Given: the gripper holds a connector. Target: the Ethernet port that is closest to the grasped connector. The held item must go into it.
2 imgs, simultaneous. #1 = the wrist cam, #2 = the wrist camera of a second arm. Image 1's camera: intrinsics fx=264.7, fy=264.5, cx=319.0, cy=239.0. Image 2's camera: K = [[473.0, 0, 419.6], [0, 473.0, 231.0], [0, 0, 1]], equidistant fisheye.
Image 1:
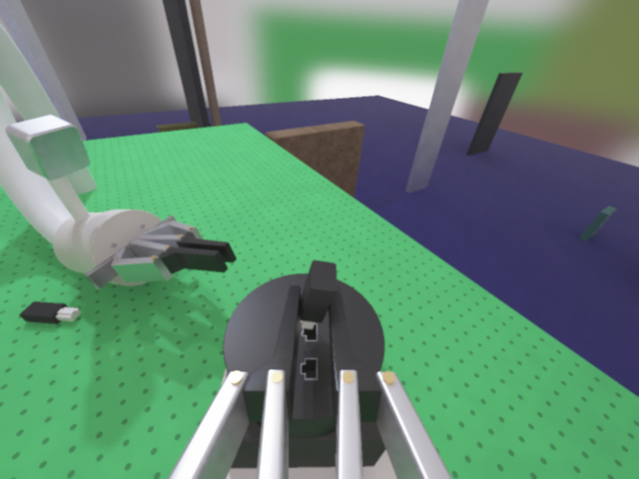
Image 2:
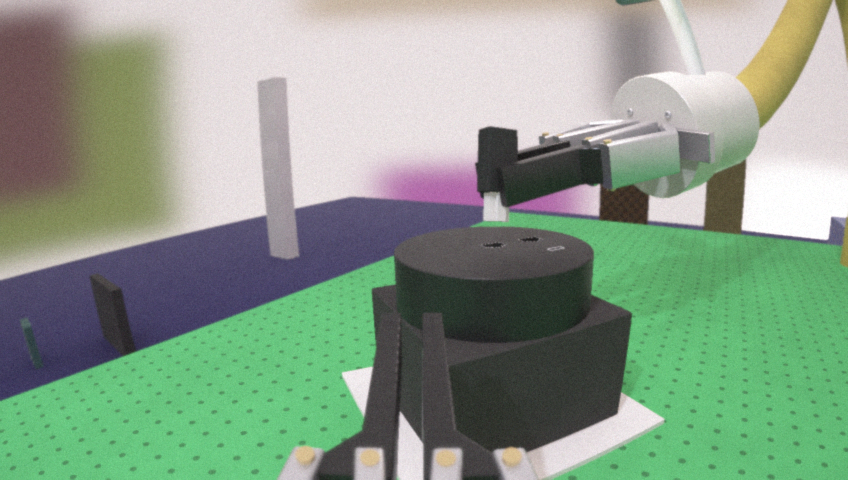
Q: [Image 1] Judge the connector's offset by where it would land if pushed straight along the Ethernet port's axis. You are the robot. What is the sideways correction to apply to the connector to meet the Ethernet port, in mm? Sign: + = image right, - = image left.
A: +3.0 mm
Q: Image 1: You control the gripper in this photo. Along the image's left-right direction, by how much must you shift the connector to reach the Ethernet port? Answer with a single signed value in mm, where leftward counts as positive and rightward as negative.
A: -3.0 mm
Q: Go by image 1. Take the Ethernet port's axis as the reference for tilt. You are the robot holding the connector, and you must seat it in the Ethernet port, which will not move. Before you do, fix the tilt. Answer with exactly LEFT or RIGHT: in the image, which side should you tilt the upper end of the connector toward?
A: LEFT
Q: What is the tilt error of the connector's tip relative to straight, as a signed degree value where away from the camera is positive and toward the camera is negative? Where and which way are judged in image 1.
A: +8°
